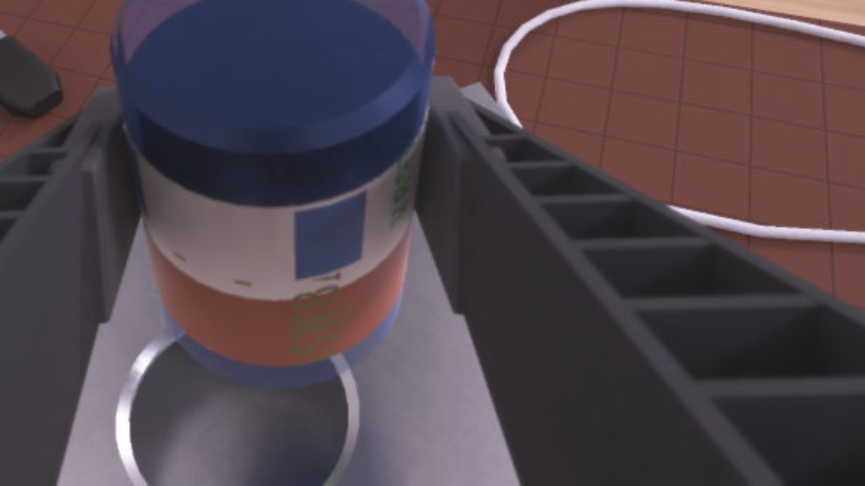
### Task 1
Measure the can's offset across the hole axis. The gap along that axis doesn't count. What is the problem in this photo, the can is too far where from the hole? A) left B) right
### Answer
B
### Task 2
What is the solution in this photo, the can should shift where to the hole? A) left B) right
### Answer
A
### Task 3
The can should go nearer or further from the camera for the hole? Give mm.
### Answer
Nearer, 4.9 mm.
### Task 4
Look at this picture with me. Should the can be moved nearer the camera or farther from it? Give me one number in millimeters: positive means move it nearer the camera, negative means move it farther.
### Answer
+4.9 mm
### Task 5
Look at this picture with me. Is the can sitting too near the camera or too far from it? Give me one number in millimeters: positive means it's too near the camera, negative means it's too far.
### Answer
-4.9 mm
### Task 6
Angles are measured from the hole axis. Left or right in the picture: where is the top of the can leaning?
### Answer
Right
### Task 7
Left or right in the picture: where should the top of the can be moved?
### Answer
Left
